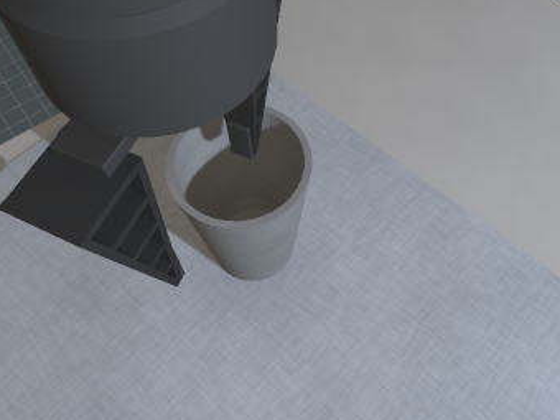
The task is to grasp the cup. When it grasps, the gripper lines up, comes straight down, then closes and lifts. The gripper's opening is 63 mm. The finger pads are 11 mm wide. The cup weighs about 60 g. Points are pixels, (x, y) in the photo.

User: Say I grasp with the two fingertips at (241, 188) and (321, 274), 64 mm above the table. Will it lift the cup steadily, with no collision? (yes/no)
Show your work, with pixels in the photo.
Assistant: Way in: clear.
The fingers overlap it by 31 mm from their tips.
Width at the pads: 5 mm
Once gripped, the pads press on it about 5° from head-on.
Weight: about 60 g
Center of mass: (247, 208), 31 mm horizontally from the middle of where it's gripped
The pads can hold that.
Answer: yes
